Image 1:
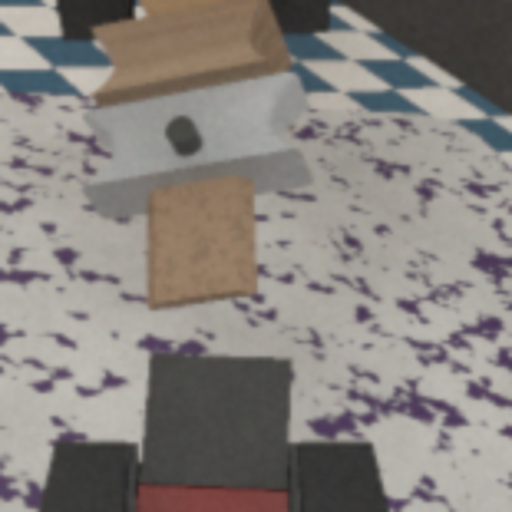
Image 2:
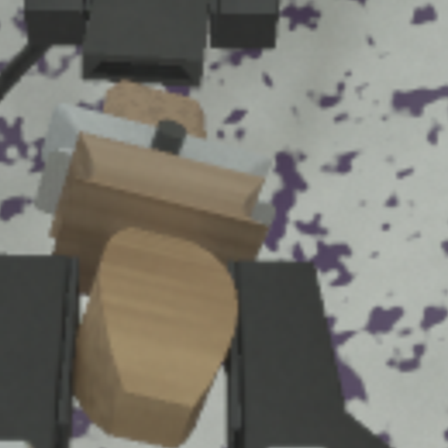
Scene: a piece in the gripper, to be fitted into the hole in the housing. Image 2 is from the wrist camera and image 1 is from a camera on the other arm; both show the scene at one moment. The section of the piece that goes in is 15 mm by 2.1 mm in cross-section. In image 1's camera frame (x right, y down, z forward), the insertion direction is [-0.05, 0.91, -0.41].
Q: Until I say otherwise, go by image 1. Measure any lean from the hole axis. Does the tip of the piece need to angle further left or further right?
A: Further left
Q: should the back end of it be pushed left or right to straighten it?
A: right
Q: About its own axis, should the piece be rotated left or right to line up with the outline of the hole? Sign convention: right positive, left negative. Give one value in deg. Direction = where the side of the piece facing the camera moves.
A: 15
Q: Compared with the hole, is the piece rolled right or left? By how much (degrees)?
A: Left, 15°
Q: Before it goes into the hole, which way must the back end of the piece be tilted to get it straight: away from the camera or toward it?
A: The back end must be tilted 4° away from the camera.
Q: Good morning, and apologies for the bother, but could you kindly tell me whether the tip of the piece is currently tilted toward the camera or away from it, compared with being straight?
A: Away
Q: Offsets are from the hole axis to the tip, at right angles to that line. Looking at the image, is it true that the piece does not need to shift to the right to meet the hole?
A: No
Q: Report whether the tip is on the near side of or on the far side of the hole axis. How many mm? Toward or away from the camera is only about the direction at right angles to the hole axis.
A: Near side, 1.3 mm
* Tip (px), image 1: x=199, y=300
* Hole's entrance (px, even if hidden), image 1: x=221, y=364
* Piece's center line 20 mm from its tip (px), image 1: x=197, y=166
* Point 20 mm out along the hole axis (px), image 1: x=229, y=232
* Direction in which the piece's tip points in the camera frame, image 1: [0.02, 0.94, -0.34]
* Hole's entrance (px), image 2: x=141, y=70
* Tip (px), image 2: x=157, y=95
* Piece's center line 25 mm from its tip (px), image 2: x=155, y=192
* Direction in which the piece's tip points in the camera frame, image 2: [0.01, -0.62, 0.79]
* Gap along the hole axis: 8.5 mm
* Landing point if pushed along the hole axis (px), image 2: x=162, y=63
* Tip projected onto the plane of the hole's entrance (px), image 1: x=195, y=358
